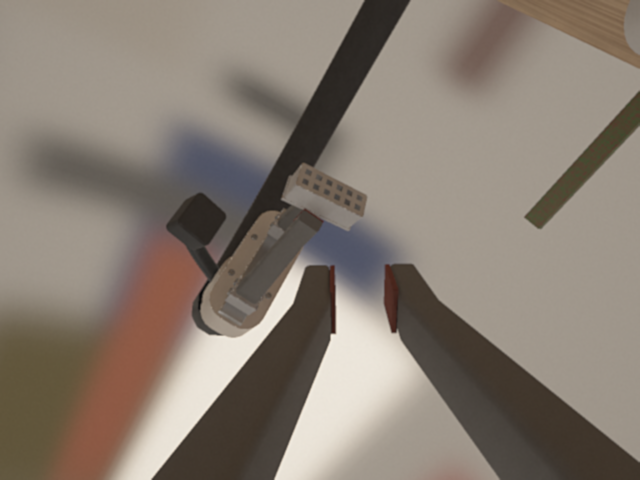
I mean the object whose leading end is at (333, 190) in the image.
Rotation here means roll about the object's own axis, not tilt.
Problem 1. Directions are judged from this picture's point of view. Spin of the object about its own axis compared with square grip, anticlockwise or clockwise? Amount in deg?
12 degrees anticlockwise
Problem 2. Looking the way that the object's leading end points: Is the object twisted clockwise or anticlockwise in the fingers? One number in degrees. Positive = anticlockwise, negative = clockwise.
-12
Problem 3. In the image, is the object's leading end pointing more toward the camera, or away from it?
toward
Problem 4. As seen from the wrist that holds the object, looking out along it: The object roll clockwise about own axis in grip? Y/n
yes
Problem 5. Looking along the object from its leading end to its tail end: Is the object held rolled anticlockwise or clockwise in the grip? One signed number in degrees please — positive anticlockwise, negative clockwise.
12
